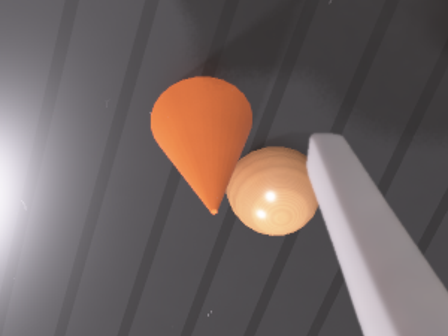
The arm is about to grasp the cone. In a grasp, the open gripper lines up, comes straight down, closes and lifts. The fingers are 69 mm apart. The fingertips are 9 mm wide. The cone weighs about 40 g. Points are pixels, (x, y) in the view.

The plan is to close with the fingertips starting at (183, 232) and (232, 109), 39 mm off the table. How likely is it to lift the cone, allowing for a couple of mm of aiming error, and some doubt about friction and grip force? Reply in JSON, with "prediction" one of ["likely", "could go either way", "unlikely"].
{"prediction": "likely"}
